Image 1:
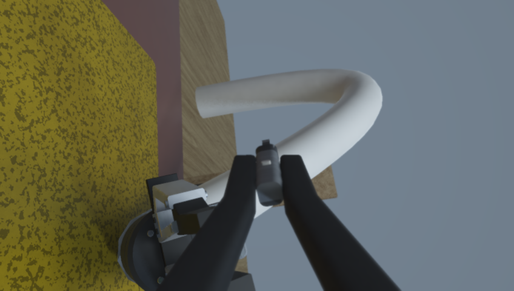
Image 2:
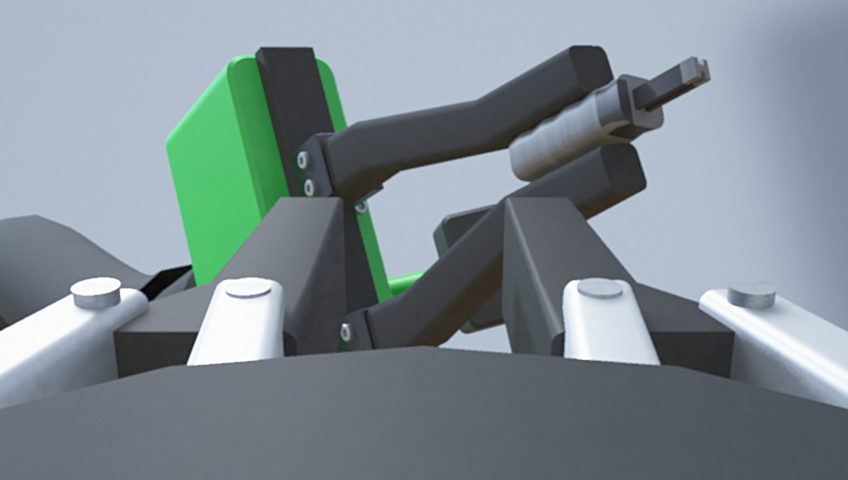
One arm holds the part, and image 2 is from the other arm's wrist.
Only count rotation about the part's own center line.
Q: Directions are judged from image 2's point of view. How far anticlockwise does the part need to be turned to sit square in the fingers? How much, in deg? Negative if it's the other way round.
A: +12

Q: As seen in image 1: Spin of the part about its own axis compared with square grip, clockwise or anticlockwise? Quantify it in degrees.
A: Anticlockwise, 12°

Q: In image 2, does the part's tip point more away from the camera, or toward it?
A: Toward

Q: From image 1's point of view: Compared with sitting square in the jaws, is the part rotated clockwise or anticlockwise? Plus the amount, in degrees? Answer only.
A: Anticlockwise, 12°
